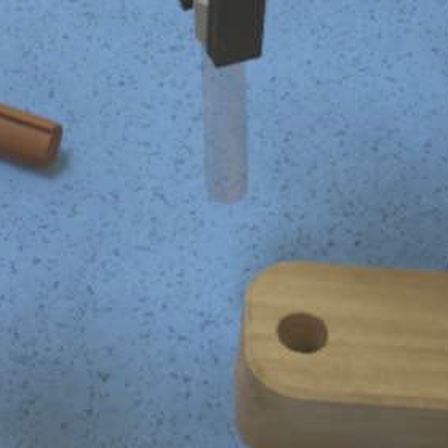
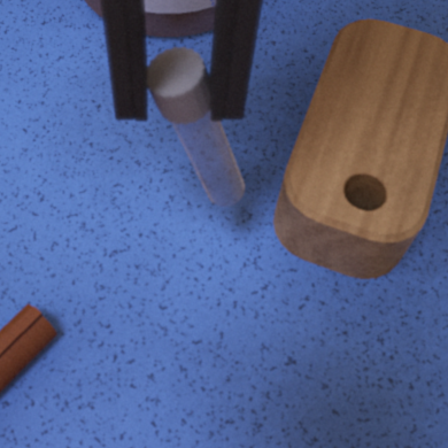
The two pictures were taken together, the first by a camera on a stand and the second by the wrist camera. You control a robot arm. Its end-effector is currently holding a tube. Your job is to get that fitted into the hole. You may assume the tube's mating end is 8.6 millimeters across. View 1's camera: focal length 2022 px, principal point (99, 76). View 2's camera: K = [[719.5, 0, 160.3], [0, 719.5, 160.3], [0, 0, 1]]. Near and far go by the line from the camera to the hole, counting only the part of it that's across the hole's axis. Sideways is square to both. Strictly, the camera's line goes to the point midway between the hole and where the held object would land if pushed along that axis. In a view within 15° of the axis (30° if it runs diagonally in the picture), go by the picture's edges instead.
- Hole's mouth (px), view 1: (302, 332)
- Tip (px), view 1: (227, 193)
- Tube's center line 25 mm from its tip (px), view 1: (224, 85)
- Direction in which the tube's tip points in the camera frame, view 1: [0.05, 0.87, 0.50]
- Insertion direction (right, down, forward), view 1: [-0.05, 0.71, 0.70]
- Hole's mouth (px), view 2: (365, 191)
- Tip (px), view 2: (226, 191)
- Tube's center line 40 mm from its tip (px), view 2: (181, 88)
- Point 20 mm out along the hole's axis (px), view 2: (387, 144)
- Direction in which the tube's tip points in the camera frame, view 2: [0.28, 0.49, 0.82]
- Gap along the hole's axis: 5.8 mm
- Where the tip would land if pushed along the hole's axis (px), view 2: (225, 203)
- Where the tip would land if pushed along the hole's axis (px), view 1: (224, 212)
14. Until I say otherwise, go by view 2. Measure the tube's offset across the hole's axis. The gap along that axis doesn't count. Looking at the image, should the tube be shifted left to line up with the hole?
No
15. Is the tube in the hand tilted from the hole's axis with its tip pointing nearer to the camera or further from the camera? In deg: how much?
Further, 6°
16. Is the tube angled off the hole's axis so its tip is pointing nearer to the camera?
No
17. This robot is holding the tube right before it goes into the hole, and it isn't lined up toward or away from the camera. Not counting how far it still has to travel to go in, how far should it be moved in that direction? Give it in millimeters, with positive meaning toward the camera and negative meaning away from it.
-14.2 mm
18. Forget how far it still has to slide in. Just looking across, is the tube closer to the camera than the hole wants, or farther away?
closer
